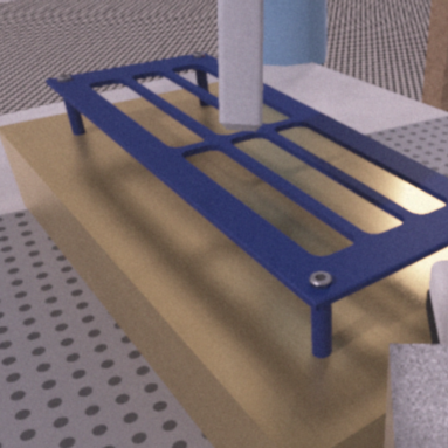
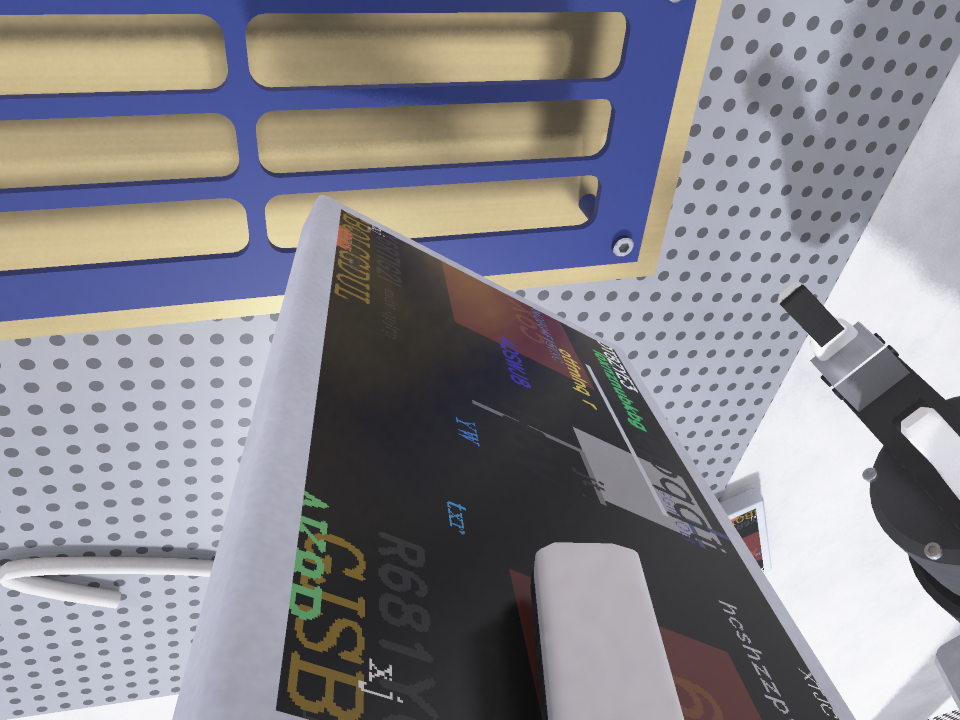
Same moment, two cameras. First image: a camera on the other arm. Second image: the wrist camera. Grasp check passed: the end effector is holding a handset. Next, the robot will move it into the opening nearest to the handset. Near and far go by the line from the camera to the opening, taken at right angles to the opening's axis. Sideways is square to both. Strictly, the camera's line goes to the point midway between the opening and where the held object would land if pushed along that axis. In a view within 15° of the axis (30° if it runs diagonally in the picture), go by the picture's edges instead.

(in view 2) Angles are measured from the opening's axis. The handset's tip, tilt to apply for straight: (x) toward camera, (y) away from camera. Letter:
x

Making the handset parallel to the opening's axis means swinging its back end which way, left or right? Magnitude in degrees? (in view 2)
4 degrees right

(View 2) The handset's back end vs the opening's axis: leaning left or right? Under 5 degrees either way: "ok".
ok

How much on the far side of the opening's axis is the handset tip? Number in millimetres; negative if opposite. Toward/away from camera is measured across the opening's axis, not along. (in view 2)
4

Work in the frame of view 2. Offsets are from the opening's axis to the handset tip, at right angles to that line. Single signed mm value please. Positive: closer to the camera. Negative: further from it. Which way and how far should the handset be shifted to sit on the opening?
4

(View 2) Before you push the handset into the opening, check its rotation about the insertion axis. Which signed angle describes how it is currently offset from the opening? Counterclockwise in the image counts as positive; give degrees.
-29°

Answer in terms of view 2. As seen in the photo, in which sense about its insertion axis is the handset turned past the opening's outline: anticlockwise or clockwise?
clockwise

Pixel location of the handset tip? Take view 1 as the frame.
(238, 111)

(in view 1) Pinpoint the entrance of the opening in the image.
(259, 192)

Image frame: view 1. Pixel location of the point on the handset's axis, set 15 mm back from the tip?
(238, 46)

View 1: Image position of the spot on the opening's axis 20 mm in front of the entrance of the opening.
(253, 123)

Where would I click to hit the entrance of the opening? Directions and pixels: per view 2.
(442, 213)

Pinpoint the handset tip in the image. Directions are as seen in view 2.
(472, 292)

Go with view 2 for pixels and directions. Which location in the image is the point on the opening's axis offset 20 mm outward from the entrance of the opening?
(466, 262)

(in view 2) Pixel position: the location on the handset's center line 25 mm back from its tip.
(488, 349)

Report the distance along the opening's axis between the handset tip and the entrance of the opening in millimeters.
24 mm

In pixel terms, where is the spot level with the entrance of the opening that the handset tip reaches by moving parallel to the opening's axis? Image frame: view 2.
(442, 230)

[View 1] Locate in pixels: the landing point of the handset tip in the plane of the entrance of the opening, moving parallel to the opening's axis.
(246, 197)

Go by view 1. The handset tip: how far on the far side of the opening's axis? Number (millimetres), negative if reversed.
-2
